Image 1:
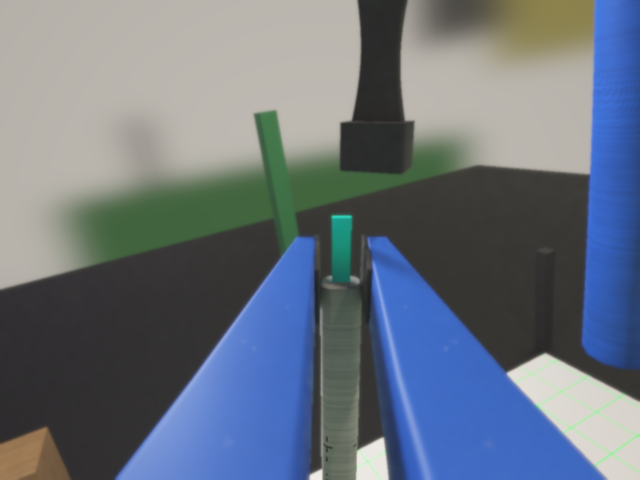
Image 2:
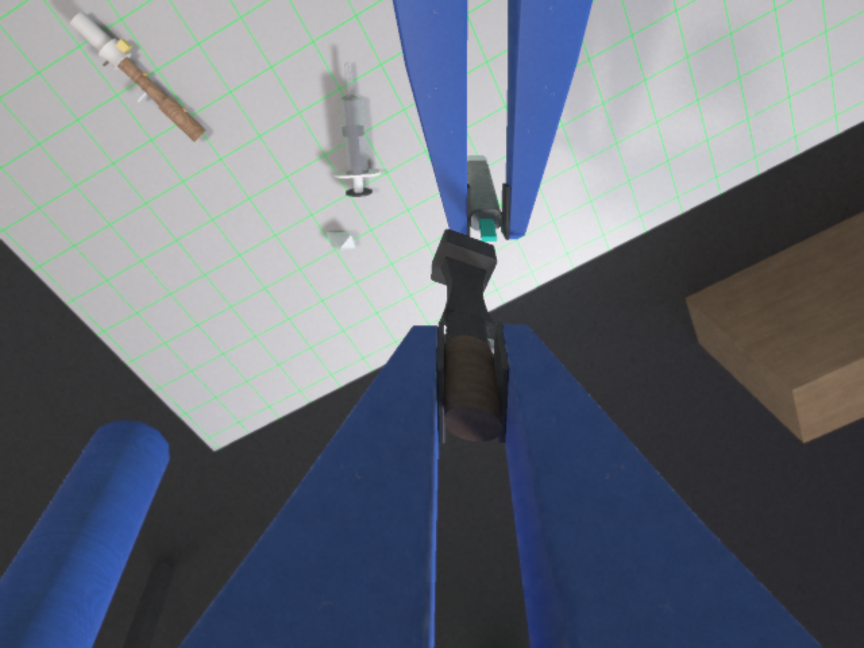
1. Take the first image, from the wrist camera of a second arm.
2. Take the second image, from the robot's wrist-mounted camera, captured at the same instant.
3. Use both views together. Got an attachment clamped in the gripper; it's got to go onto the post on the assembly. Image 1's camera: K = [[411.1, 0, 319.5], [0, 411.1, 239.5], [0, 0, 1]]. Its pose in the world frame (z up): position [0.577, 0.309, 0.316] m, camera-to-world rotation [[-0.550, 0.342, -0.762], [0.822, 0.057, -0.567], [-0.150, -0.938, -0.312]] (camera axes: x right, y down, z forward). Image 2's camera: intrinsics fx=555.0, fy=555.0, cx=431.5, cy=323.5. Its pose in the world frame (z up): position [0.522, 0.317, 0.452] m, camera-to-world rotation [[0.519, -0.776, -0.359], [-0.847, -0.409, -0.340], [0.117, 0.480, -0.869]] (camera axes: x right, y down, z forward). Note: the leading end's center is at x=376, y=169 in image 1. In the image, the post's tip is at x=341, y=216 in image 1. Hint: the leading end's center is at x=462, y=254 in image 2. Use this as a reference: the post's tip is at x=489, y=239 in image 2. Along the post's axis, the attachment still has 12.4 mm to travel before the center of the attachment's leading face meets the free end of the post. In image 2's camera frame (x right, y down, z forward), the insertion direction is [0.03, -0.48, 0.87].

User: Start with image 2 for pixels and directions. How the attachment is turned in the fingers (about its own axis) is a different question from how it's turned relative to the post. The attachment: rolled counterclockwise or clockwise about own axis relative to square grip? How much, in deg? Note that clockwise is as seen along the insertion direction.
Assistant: Clockwise, 21°
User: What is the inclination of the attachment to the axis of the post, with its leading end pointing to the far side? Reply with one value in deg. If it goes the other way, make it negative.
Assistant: 0
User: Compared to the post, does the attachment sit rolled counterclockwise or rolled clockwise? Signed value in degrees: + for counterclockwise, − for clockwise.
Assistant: -21
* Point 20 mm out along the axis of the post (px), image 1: x=342, y=138
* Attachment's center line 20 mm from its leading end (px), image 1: x=379, y=84
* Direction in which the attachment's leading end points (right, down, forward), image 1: [0.01, 0.95, 0.32]
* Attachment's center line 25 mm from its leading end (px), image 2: x=465, y=290
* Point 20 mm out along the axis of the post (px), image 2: x=493, y=263
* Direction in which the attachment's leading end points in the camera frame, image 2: [0.03, -0.48, 0.87]
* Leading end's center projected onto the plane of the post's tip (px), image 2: x=462, y=240
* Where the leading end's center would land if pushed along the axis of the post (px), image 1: x=374, y=216
